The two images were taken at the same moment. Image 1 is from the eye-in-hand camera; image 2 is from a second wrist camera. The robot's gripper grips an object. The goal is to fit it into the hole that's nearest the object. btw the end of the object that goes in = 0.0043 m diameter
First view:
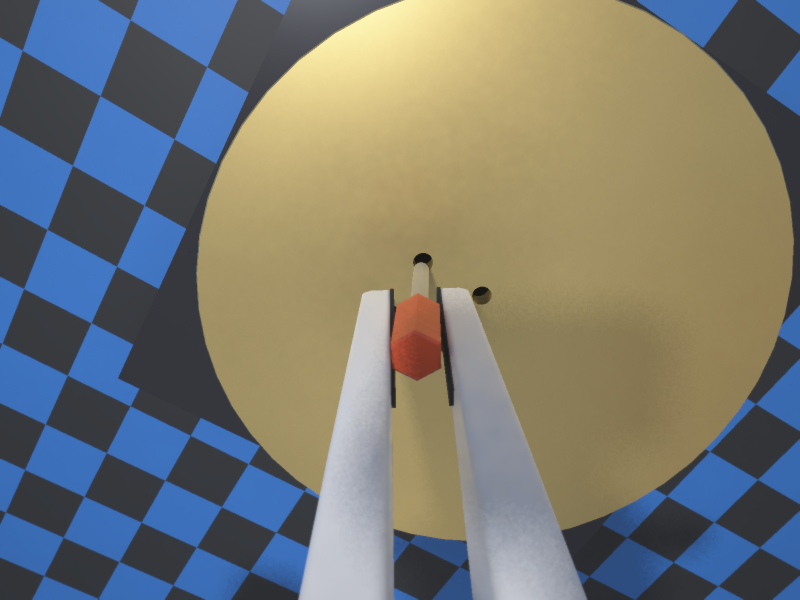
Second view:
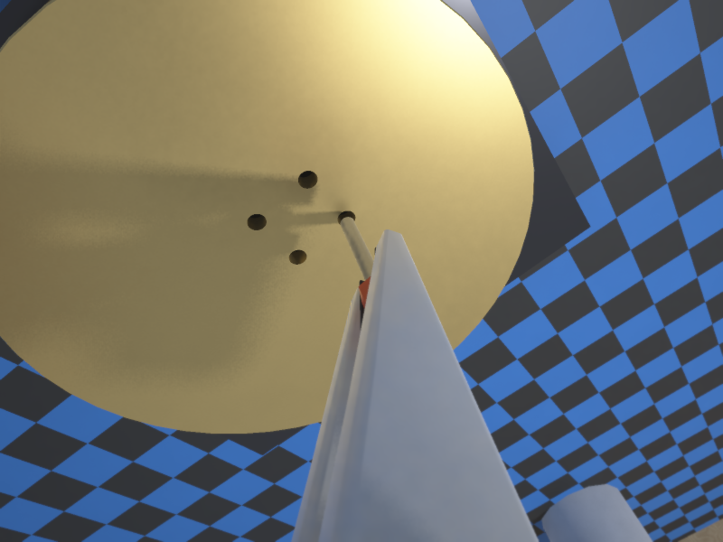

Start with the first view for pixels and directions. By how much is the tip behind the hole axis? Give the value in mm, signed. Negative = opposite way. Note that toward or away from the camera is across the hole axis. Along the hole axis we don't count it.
1

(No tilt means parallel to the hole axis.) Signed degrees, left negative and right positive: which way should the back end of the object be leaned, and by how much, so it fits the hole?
+2°

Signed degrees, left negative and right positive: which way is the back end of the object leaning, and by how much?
-2°

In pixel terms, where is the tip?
(421, 270)

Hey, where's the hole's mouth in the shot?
(423, 262)

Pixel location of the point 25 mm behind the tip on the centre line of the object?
(419, 302)

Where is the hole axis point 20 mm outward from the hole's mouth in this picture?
(425, 286)

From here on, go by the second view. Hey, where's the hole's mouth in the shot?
(346, 218)

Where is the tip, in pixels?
(347, 223)

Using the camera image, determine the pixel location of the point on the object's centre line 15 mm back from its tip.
(359, 250)

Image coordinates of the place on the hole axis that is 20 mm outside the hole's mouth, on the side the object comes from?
(362, 256)

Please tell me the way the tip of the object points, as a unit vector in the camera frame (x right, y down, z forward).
[-0.25, -0.56, 0.79]

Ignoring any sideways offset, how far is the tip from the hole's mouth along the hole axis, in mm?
4 mm

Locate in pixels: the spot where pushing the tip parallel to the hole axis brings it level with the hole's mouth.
(344, 216)

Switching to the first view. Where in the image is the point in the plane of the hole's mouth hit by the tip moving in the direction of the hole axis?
(420, 265)

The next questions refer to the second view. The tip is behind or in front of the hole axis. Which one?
In front

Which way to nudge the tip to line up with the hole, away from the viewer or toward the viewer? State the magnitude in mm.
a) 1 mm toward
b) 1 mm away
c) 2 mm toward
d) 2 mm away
b
